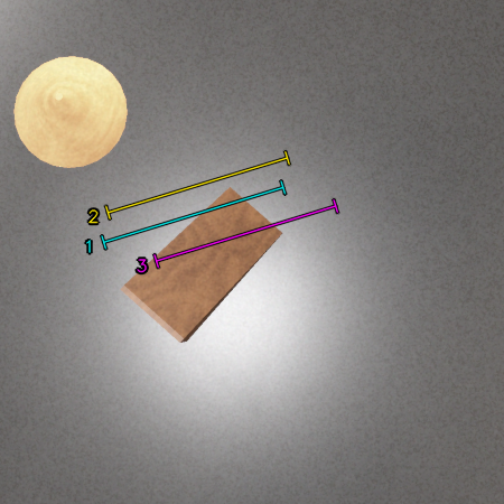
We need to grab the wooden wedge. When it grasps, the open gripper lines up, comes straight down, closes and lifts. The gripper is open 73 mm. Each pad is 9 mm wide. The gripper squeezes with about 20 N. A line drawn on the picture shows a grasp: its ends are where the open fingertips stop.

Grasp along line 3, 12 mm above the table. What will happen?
A finger hits the wooden wedge on the way in.
